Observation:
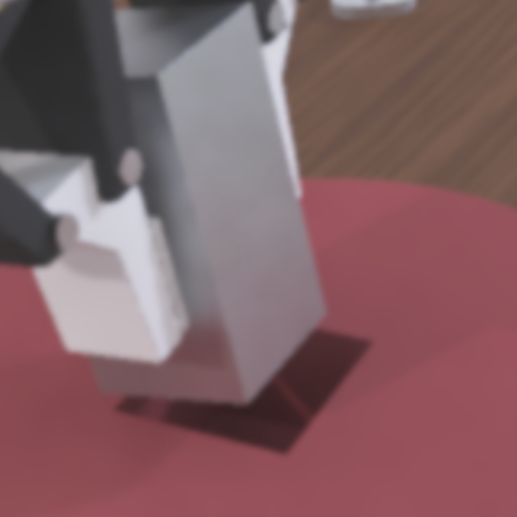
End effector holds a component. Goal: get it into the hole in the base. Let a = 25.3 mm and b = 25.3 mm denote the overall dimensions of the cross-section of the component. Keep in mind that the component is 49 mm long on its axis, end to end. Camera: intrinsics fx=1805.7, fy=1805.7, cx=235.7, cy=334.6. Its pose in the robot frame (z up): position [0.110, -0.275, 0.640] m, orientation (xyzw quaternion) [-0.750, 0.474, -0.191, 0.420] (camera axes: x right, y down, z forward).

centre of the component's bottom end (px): [214, 353]
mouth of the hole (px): [245, 375]
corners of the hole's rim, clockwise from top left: [208, 304], [374, 341], [286, 455], [112, 410]
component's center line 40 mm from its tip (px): [145, 104]
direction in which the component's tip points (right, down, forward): [0.23, 0.86, 0.45]
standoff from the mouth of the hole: 5.0 mm
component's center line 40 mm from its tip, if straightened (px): [179, 115]
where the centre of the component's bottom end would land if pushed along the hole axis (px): [218, 380]
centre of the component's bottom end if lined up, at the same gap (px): [241, 348]
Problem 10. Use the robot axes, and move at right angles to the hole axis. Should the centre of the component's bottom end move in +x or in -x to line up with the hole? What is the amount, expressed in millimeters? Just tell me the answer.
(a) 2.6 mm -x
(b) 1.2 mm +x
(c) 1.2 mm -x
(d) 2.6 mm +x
d
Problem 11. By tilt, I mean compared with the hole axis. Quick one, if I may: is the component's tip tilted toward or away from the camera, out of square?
Toward
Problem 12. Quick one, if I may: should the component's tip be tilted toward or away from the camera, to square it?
Away
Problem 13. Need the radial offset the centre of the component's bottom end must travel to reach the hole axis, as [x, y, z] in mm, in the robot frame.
[2.6, -3.2, 0.0]
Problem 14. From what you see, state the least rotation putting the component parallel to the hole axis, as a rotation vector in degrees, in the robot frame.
[10, -3, 0]
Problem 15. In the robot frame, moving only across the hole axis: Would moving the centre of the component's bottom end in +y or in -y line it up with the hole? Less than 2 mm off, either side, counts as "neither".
-y
